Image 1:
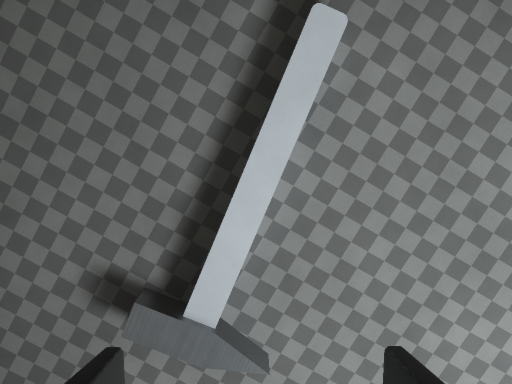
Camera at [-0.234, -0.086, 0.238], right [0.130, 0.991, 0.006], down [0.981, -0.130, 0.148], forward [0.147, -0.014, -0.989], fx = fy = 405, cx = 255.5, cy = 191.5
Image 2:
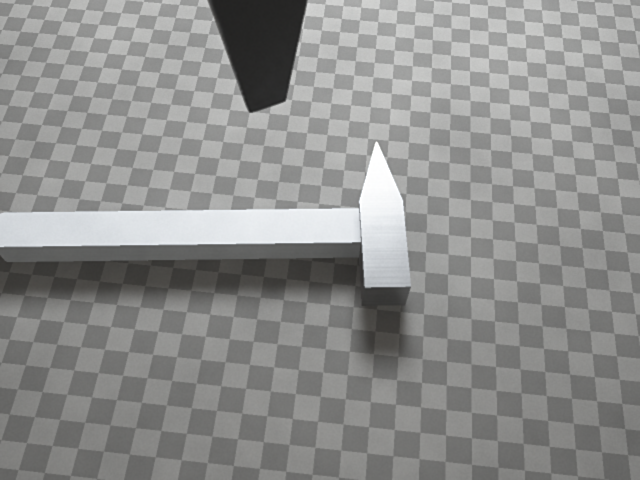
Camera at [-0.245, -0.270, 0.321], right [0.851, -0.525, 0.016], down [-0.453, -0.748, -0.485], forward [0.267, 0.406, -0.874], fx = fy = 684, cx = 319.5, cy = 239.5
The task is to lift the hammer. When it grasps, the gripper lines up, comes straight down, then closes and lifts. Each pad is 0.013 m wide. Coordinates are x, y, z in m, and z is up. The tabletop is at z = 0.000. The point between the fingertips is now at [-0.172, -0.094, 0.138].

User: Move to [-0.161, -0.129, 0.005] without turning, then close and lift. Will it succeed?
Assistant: Yes

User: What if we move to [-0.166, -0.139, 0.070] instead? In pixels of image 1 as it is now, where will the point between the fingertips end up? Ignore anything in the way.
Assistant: [152, 303]

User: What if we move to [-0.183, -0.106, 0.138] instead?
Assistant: [202, 334]
